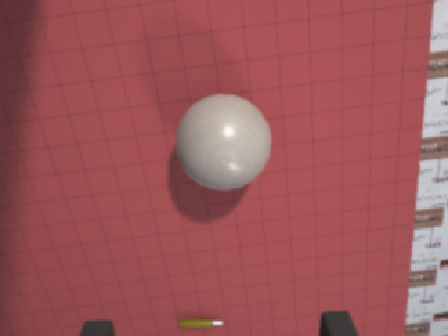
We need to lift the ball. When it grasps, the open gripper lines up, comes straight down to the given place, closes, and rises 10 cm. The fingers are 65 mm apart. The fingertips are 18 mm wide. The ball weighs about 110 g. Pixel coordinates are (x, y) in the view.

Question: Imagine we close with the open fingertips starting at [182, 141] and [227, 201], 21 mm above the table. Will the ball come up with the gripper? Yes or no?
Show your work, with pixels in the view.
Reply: Way in: a finger hits the ball at [189, 154].
Answer: No
